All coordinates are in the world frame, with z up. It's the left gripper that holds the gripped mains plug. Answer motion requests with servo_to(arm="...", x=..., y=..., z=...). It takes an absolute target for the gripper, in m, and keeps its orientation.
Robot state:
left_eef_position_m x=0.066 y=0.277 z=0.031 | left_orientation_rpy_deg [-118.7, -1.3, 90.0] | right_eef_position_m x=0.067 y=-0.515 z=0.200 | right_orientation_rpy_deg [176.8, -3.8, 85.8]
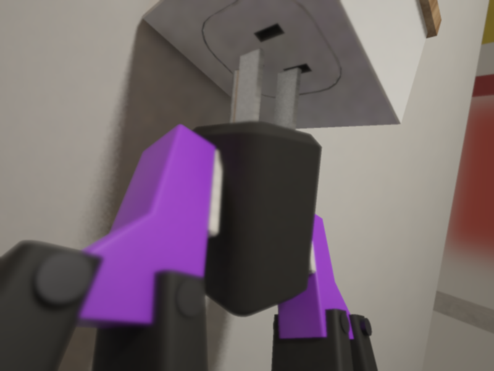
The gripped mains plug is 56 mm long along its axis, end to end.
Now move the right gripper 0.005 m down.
servo_to(arm="right", x=0.067, y=-0.515, z=0.195)
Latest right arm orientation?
[176.8, -3.8, 85.8]
